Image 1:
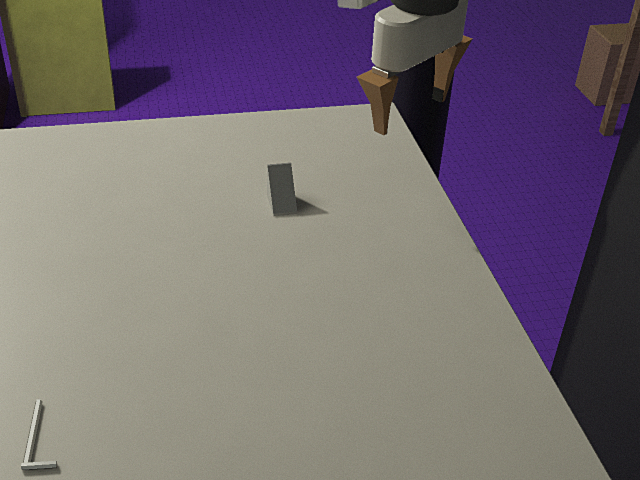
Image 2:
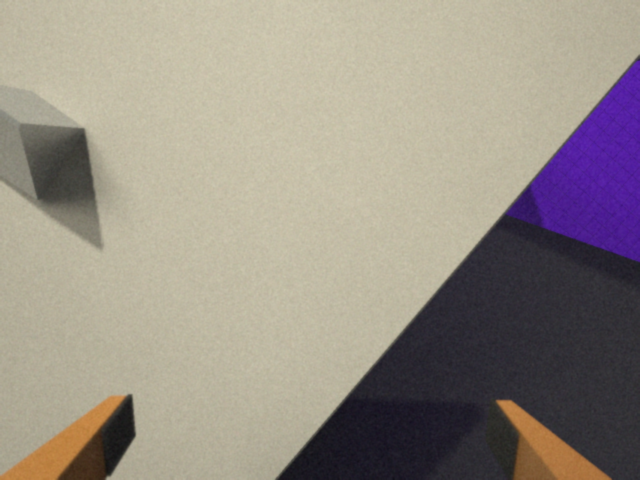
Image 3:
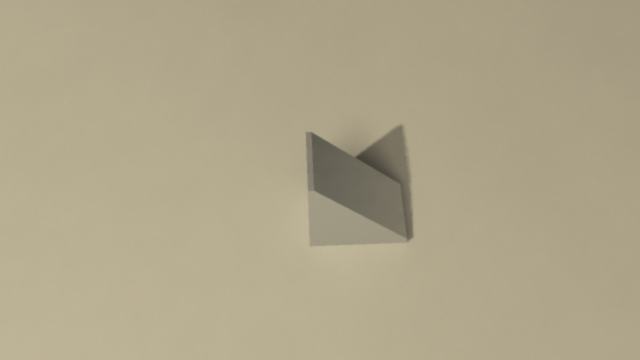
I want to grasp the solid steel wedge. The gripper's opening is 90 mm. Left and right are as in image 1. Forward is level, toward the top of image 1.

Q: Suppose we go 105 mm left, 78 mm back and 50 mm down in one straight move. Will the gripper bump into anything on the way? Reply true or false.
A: false
